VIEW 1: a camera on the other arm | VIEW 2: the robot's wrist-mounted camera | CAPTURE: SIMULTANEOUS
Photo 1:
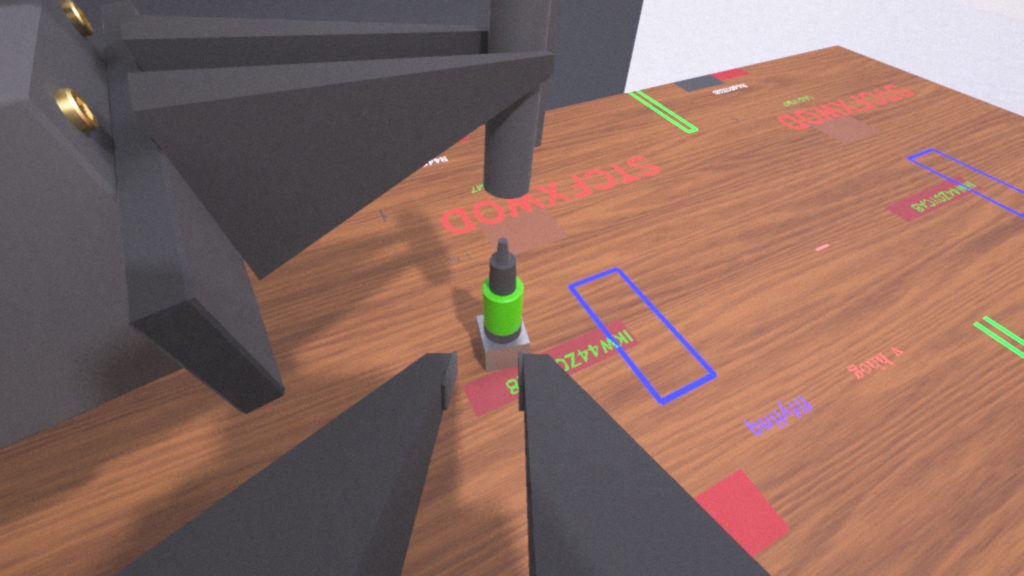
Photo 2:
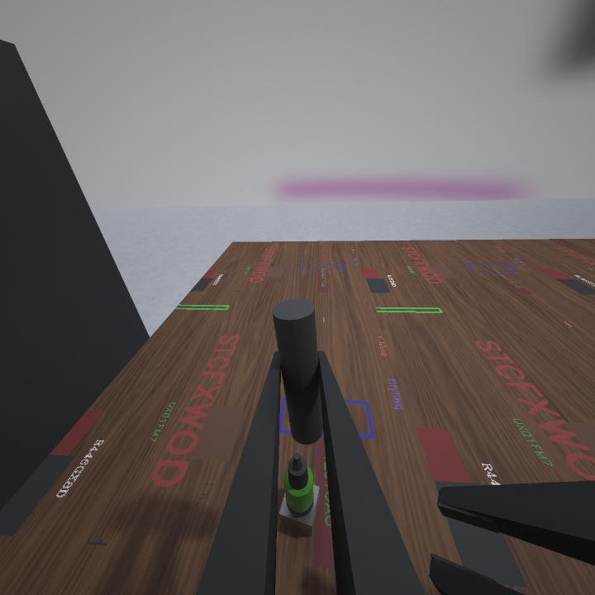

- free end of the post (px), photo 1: [502, 240]
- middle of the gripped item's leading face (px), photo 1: [506, 187]
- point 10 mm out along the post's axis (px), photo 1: [502, 216]
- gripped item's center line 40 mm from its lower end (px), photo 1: [518, 24]
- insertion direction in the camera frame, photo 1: [-0.02, 0.67, 0.75]
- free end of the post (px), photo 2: [296, 455]
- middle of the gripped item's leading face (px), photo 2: [307, 429]
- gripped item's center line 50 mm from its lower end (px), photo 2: [295, 325]
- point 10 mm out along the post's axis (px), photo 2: [295, 444]
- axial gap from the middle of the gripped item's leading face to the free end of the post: 24.8 mm
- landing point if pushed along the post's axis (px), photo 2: [307, 460]
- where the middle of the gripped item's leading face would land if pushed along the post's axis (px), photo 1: [505, 251]
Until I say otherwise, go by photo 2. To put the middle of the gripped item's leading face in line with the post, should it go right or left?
left
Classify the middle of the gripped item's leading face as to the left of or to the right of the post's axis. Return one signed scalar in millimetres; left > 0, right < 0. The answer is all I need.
-5.0
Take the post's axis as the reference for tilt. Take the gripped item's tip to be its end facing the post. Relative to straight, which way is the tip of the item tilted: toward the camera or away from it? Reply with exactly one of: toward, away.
toward
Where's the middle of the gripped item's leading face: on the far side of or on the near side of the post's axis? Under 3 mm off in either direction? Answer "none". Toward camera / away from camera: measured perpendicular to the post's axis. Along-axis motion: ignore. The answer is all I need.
none
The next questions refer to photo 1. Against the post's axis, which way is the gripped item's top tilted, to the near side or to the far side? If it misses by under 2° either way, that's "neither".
far side
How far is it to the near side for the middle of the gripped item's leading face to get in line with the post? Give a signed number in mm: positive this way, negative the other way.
-5.4
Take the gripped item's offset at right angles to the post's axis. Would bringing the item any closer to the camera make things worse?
Yes
